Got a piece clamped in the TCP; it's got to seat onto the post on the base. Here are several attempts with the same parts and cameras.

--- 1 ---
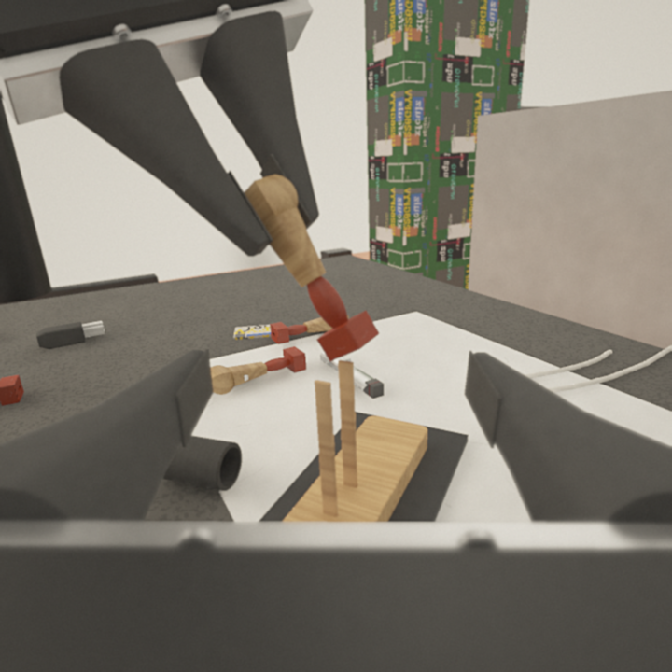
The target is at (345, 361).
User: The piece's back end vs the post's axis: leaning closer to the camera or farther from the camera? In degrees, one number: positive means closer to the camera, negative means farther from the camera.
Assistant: -14
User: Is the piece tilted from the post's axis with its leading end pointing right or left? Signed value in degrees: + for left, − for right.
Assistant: -29
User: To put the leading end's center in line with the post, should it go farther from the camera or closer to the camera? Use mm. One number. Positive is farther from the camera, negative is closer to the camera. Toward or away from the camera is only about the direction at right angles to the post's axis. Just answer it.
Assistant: 1.6
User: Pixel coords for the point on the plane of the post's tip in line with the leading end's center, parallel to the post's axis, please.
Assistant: (355, 363)

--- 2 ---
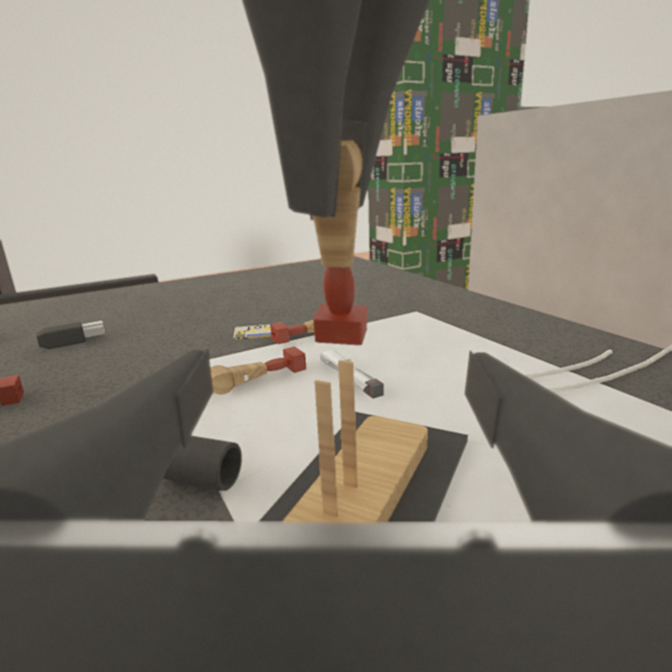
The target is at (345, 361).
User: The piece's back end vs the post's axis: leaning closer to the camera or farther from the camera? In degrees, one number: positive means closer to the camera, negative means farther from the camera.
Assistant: 9
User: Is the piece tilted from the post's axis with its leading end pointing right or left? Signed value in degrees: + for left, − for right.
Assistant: 0
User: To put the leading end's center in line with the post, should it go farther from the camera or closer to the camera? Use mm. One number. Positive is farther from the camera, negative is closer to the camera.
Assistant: -3.1
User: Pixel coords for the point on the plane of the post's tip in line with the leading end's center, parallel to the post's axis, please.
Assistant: (342, 358)

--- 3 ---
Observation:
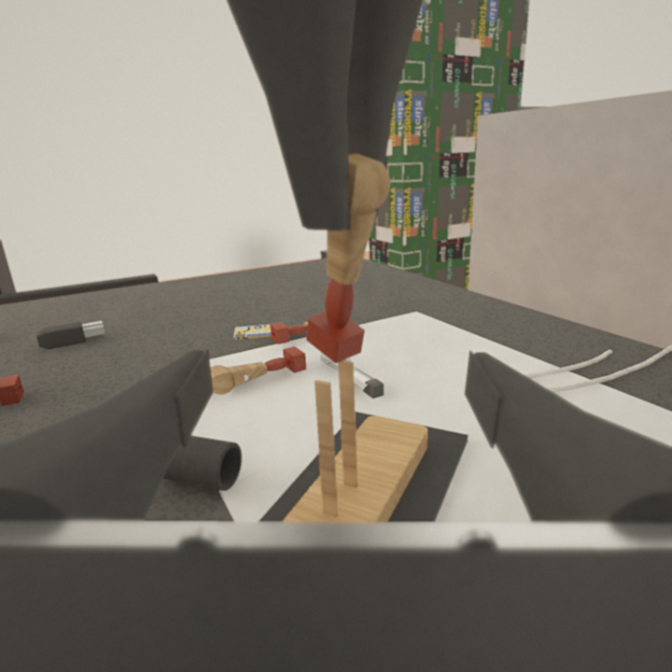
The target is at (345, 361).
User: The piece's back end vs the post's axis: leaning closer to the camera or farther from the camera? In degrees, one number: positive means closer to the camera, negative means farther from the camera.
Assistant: 13
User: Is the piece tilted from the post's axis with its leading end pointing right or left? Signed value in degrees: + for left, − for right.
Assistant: 8
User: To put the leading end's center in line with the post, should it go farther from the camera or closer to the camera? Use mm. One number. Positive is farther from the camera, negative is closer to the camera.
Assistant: -1.2
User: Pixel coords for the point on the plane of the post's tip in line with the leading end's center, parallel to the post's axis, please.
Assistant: (334, 360)

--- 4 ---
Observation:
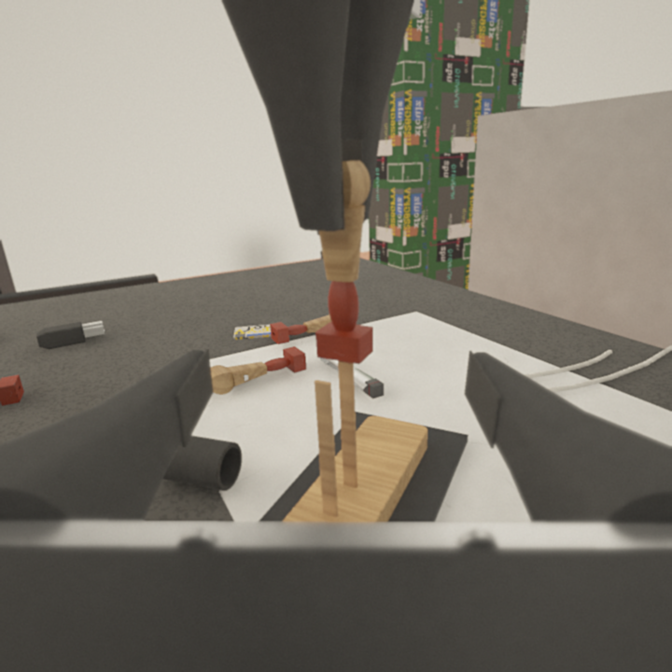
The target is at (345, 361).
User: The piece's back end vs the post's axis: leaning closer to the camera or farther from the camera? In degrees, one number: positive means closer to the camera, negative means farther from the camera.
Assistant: 0
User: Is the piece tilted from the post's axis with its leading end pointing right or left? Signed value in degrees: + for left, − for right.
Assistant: 0
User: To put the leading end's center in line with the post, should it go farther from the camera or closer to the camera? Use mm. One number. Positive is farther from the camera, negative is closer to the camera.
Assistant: 0.0
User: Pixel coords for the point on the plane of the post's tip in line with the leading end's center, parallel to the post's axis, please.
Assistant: (345, 361)

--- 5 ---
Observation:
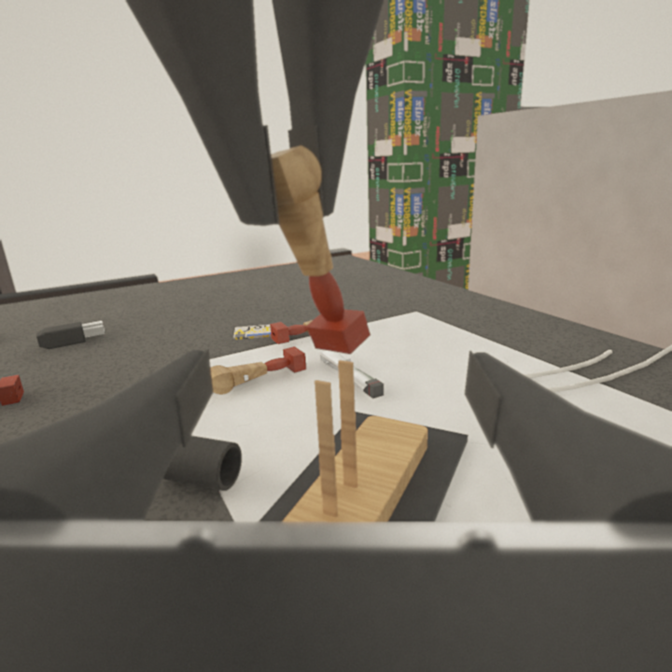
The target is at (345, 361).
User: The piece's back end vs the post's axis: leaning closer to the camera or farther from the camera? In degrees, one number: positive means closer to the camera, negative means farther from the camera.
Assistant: 8
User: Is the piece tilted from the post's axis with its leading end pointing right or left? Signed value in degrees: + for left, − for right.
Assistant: -15
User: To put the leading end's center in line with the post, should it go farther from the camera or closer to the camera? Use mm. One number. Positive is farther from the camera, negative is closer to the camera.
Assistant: 1.9
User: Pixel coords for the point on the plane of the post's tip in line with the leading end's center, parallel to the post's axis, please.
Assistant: (343, 364)

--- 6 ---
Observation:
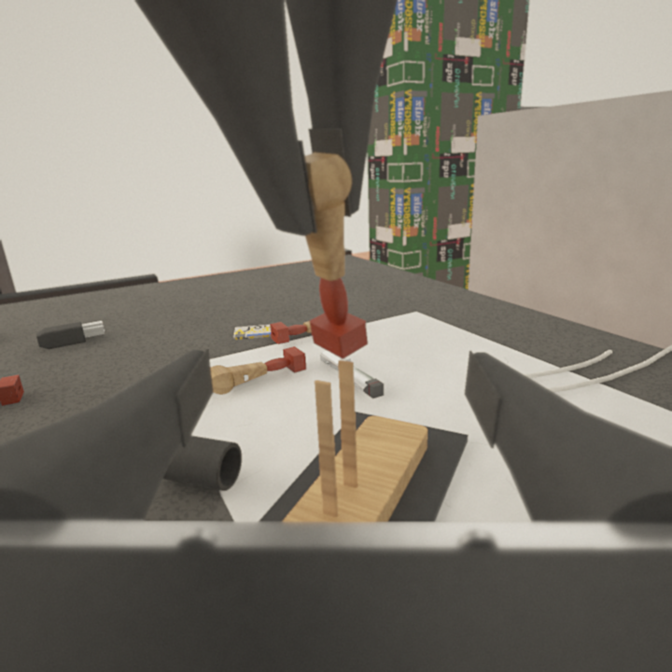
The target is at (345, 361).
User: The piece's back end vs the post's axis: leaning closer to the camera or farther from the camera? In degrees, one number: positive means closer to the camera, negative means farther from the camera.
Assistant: 11
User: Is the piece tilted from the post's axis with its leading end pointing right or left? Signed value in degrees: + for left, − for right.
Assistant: -5
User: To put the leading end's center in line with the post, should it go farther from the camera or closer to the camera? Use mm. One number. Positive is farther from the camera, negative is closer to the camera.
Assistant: -3.1
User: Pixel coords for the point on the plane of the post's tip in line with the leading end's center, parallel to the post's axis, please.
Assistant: (341, 358)

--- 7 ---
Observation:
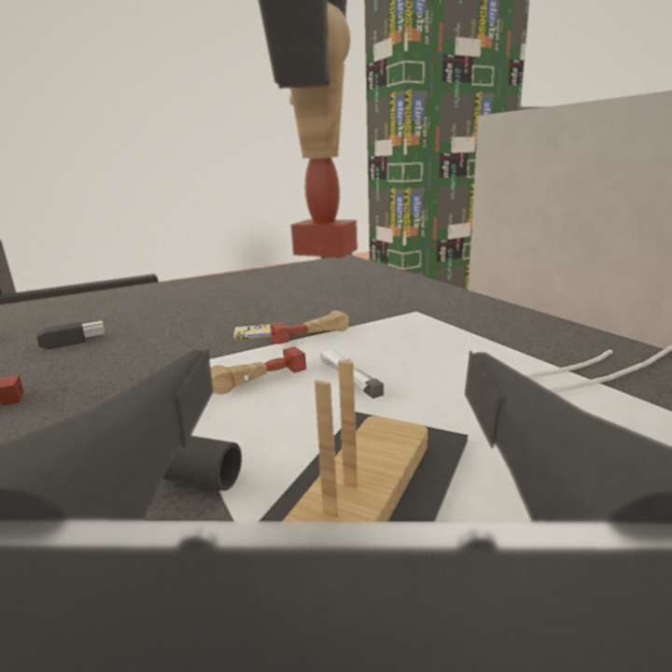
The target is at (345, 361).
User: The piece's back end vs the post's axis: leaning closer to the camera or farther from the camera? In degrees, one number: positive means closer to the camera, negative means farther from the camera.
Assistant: 1
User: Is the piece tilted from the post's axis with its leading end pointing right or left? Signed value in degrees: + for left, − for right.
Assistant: 0
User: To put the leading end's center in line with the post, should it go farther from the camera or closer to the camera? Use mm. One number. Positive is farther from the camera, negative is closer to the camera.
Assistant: 8.5
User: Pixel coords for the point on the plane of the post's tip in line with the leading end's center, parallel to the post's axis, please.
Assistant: (331, 372)
